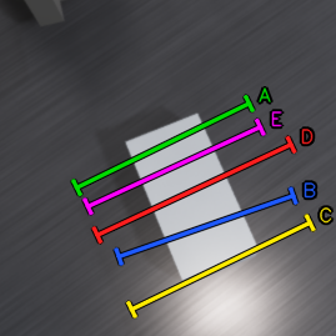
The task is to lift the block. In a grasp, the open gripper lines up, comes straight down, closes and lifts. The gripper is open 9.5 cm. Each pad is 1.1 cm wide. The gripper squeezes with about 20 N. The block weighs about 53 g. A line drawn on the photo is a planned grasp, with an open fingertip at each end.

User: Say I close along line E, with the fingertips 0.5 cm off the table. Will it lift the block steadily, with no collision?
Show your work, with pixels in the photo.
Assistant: Open fingertips: (87, 206) and (260, 127)
Way in: clear.
The fingers overlap it by 1.8 cm from their tips.
Width at the pads: 3.6 cm
Once gripped, the pads press on it head-on.
Weight: about 53 g
Center of mass: (192, 200), 2.2 cm horizontally from the middle of where it's gripped
The pads can hold that.
Answer: Yes.
